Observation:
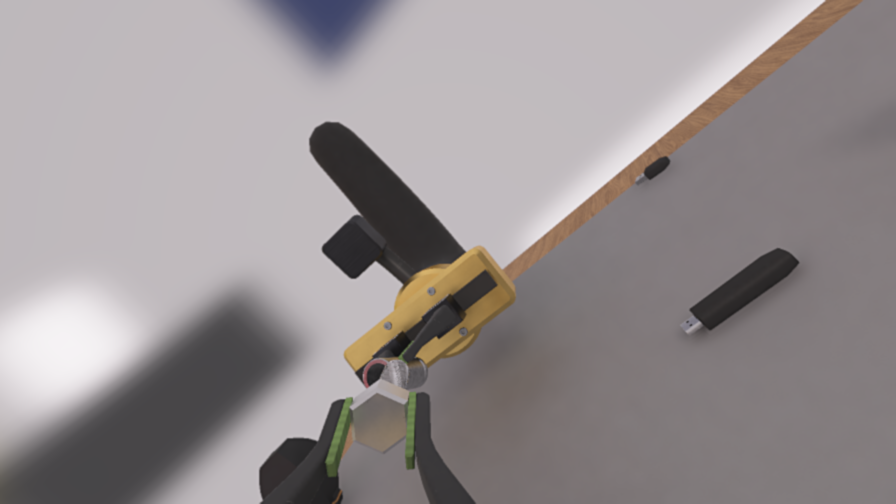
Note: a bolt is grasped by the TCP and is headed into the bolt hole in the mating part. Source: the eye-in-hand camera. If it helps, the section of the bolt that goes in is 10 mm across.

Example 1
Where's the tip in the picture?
[396, 372]

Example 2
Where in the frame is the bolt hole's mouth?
[377, 376]

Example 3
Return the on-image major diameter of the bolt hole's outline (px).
28 px

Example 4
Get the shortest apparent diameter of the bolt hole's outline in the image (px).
23 px

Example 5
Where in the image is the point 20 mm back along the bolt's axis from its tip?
[391, 388]

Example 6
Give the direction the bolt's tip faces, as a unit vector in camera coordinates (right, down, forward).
[-0.03, 0.01, 1.00]

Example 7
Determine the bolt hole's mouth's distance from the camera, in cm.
17.2 cm

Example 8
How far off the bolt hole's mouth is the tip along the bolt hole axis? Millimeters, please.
2 mm

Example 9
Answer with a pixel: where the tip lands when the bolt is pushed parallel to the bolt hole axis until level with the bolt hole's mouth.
[399, 371]

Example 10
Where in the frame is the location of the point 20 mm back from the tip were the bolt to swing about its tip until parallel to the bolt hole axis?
[368, 375]

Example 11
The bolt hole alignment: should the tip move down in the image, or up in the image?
Down

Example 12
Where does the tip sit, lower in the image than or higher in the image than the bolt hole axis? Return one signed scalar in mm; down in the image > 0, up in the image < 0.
-1

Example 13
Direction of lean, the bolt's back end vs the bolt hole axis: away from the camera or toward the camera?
Toward

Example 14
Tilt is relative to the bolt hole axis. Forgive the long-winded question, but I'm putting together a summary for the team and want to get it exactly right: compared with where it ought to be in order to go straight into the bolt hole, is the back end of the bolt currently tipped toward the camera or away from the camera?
Toward

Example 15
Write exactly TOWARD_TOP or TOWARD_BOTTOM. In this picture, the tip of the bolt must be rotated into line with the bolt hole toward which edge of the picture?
TOWARD_BOTTOM

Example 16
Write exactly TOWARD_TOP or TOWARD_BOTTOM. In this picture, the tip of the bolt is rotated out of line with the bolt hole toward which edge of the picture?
TOWARD_TOP

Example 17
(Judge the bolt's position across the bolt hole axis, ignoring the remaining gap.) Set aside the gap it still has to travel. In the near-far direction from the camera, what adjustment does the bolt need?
Move it farther from the camera.

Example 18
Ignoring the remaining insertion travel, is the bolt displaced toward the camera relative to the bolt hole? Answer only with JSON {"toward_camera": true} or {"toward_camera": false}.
{"toward_camera": true}

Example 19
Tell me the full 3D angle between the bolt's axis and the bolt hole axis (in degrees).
25.7°
